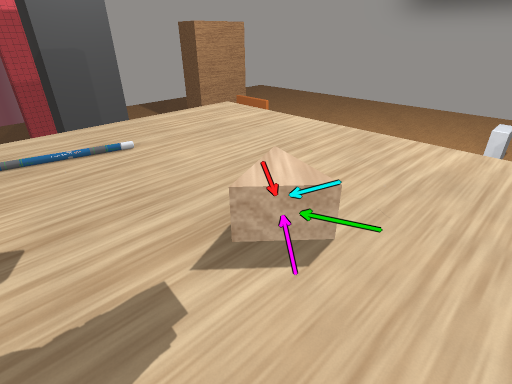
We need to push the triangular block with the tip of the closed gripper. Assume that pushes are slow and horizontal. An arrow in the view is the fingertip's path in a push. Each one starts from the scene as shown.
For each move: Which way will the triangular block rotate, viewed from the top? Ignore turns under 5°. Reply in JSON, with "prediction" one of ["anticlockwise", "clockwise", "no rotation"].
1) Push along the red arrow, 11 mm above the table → {"prediction": "clockwise"}
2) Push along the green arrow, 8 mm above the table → {"prediction": "clockwise"}
